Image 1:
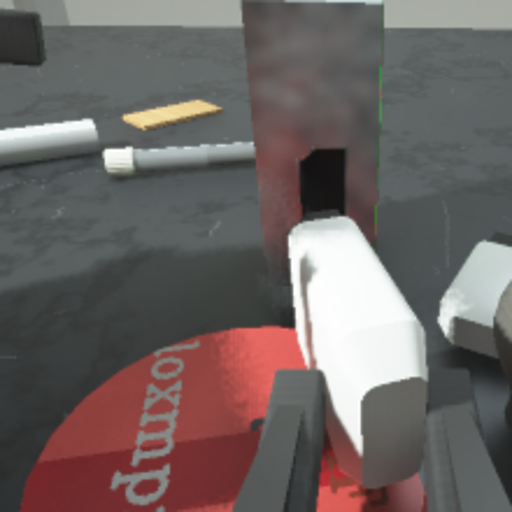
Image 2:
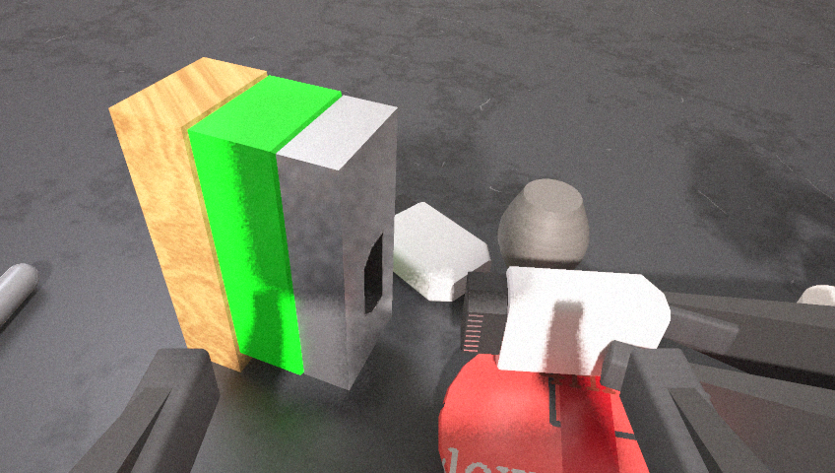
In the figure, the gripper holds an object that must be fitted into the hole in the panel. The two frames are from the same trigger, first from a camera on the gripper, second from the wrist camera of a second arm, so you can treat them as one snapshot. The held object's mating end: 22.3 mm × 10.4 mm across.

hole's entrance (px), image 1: x=322, y=193
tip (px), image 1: x=314, y=259
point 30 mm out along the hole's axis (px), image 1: x=310, y=256
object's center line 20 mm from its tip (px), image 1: x=339, y=315
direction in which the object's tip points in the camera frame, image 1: [-0.31, -0.49, 0.81]
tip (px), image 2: x=463, y=316
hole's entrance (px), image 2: x=373, y=278
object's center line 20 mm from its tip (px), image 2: x=542, y=321
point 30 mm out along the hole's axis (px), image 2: x=484, y=313
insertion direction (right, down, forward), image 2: [-0.93, -0.26, 0.25]
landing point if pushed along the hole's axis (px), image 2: x=374, y=288
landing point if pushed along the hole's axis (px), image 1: x=324, y=207
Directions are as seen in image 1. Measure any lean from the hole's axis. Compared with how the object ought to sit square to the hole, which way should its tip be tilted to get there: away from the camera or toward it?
Toward it
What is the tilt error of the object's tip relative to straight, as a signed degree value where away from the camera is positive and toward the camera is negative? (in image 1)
+4.3°
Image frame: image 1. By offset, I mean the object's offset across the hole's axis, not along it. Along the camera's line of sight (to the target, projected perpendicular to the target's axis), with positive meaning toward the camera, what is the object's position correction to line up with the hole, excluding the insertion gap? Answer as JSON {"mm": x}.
{"mm": 3.6}
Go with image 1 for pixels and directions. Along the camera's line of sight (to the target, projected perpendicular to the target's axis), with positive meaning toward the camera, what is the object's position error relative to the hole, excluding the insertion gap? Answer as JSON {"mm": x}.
{"mm": -3.6}
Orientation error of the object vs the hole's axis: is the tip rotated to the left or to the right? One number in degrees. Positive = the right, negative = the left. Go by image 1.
-17.6
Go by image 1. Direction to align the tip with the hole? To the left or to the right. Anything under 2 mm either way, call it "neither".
neither
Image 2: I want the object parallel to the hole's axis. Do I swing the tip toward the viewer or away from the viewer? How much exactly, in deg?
11.8° away
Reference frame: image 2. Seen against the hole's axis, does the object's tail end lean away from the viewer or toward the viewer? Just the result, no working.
away
